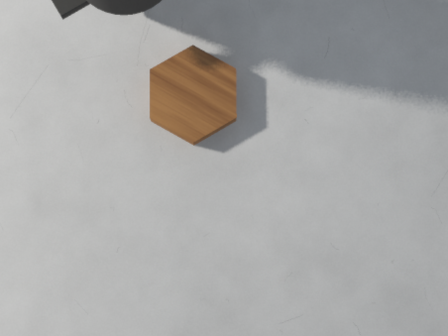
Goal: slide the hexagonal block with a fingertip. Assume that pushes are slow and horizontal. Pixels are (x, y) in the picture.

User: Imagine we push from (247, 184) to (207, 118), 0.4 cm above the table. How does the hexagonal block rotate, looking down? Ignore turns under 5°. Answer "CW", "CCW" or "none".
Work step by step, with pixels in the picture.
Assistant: In the picture, it goes mostly up.
The center of mass is at (193, 95).
The push's line passes through the center of mass.
Pushing up, through the center of mass, slides it with almost no turn.
Answer: none
